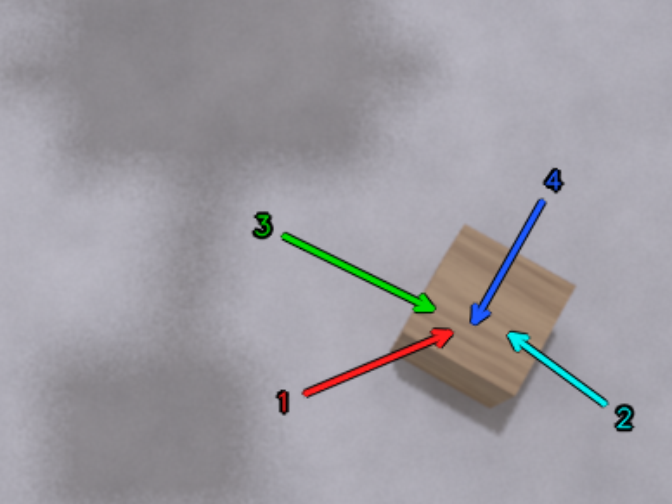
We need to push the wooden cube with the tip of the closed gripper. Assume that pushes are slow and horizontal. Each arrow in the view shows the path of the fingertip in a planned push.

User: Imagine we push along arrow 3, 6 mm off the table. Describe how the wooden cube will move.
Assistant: It slides along with almost no turn.
